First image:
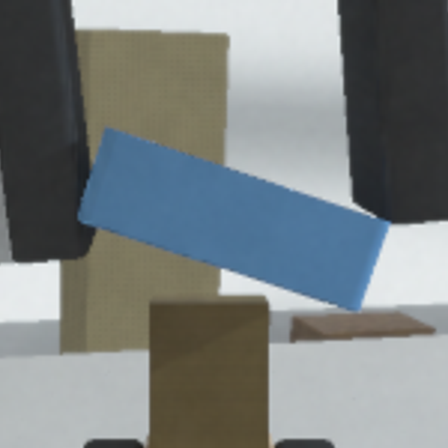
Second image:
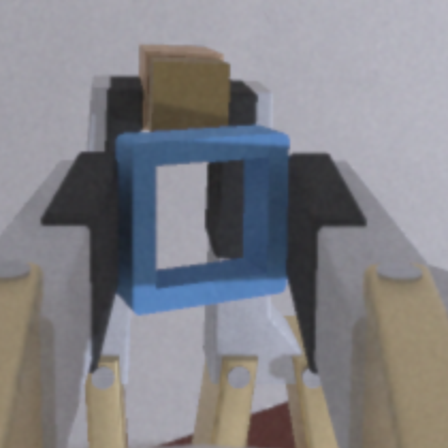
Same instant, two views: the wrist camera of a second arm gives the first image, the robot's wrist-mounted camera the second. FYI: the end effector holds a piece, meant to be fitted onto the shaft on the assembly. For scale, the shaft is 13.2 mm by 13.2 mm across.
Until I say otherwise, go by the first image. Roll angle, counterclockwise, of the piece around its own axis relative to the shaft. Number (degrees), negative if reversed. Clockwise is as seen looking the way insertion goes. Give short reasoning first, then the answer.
Across its leading end, its midline runs from (84, 212) to (340, 296)
Matched to the shaft, that would run from (85, 212) to (341, 297)
So it's rolled about 2° counterclockwise
Final answer: 2
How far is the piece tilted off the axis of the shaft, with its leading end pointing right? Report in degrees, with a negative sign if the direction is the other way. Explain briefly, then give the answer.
Leading end at (213, 255)
10 mm back along its center line: (245, 159)
If it were straight, that would be at (213, 153)
The difference has a component of 32.0 px right
At about 10.11 px/mm, that's 32.0 / 10.11 = 3.2 mm
Its back end leans asin(3.2 / 10) = 19° that way, so its leading end points left
Final answer: -19
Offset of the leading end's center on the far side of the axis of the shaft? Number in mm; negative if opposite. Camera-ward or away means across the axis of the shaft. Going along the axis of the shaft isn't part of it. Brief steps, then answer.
Leading end at (213, 255), shaft at (209, 298)
Gap along the axis ≈ 5.8 mm
Pushed straight on, it lands at (213, 313)
Its miss has a component of 14.6 px towards the camera
Scale that way ≈ 0.84 px/mm
Offset = 14.6 / 0.84 = 17.4 mm
Final answer: -17.4
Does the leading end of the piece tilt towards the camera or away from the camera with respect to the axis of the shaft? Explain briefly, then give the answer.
If it were straight, the piece would be seen about 87° from end-on
It's seen about 86° from end-on
Its back end leans 87 - 86 = 1° towards the camera, so its leading end points away from the camera
Final answer: away
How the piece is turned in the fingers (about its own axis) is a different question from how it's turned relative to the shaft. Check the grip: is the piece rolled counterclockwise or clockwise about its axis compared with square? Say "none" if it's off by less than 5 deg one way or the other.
none
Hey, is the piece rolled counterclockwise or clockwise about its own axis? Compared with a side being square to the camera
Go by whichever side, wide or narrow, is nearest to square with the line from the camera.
counterclockwise
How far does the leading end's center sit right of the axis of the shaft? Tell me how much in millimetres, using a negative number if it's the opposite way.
0.5
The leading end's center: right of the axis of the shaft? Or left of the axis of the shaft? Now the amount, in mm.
0.5 mm right
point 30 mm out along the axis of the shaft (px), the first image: (209, 30)
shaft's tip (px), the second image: (190, 100)
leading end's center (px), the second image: (192, 208)
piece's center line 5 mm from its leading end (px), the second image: (204, 216)
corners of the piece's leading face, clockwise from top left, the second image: (115, 133), (264, 124), (262, 276), (114, 297)
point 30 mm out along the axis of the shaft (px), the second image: (209, 122)
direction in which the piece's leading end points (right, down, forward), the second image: [-0.42, -0.10, 0.90]
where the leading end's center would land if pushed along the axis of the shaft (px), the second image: (189, 201)
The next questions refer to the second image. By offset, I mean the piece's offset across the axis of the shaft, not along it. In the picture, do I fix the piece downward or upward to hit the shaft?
Fix it upward in the picture.
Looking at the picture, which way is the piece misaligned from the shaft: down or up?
Down
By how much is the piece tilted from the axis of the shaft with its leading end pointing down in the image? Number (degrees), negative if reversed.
-2
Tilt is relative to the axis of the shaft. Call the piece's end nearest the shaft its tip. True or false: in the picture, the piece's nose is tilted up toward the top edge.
True
